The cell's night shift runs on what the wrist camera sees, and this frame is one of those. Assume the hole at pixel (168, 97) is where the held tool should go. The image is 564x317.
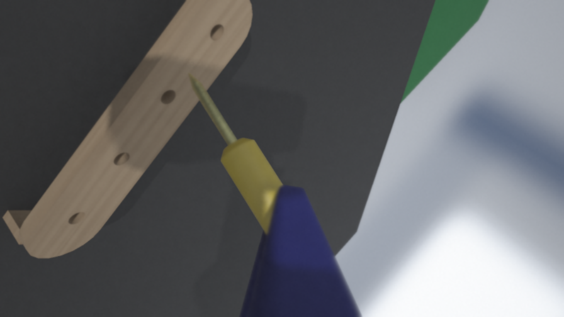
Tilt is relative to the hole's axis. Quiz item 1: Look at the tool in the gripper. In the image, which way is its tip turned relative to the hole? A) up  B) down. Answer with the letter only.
A

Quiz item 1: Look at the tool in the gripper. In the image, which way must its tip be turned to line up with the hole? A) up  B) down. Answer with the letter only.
B

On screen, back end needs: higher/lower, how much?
Higher, 15°

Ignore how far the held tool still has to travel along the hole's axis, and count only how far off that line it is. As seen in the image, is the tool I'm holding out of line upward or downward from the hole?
upward

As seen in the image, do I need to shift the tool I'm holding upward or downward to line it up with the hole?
downward

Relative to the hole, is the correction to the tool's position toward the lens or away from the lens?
Away from the lens

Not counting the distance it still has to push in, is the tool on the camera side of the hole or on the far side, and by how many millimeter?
On the camera side, 4.7 mm.

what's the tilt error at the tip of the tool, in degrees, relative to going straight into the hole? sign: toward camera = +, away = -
+16°
